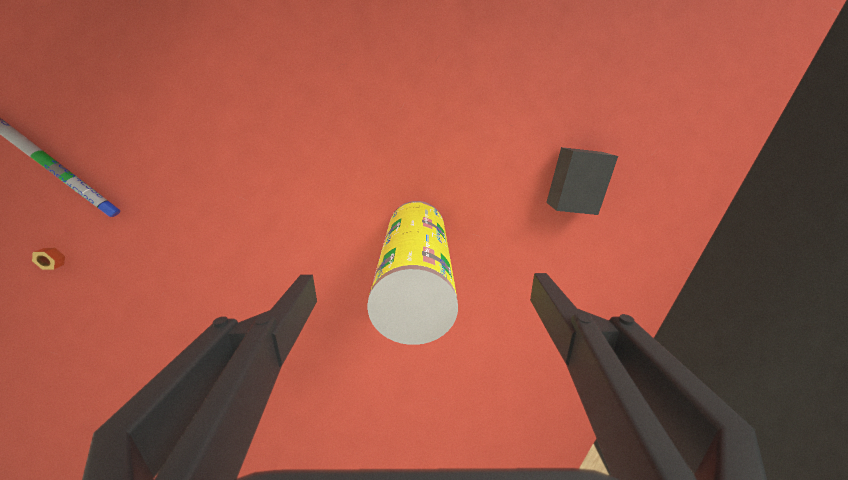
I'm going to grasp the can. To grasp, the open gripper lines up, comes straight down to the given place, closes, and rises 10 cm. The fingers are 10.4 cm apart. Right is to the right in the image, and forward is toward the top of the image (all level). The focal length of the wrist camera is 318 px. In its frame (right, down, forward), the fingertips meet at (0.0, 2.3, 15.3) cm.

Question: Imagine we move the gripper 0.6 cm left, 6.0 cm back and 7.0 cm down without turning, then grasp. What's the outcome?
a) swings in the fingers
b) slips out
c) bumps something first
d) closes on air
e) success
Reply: b
